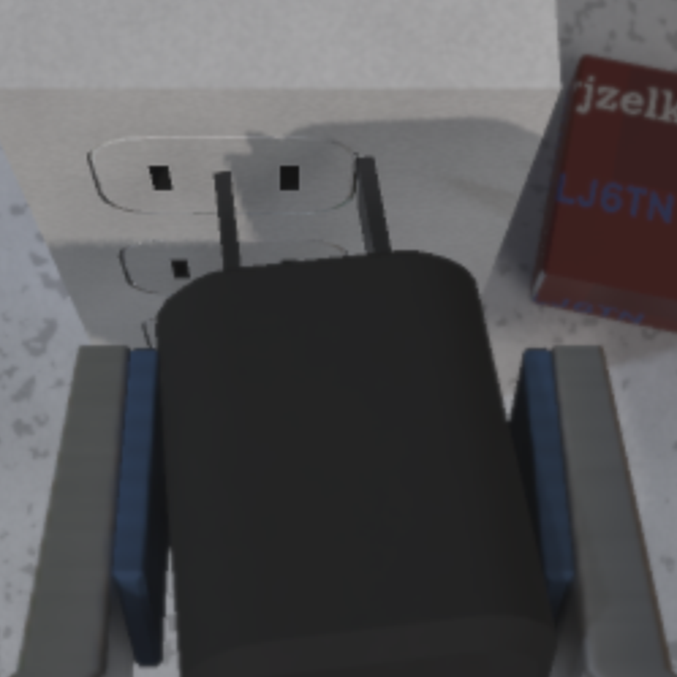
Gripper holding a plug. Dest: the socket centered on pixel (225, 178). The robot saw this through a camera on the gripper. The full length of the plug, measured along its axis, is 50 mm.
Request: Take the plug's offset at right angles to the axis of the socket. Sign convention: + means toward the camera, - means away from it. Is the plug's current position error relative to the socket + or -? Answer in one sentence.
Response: The error is +.
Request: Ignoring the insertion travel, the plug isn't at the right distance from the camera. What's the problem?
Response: It's too close to the camera.
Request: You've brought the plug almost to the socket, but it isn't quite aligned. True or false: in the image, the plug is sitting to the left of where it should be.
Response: False
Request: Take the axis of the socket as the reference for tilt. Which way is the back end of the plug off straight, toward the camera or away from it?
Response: Toward the camera, by 18.8°.
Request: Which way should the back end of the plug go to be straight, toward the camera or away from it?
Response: Away from the camera, by 18.8°.
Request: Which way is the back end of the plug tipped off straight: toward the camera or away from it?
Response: The back end is tipped toward the camera.
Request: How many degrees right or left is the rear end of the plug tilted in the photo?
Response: 5.8° right.
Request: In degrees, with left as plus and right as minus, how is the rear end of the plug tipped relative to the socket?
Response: -5.8°
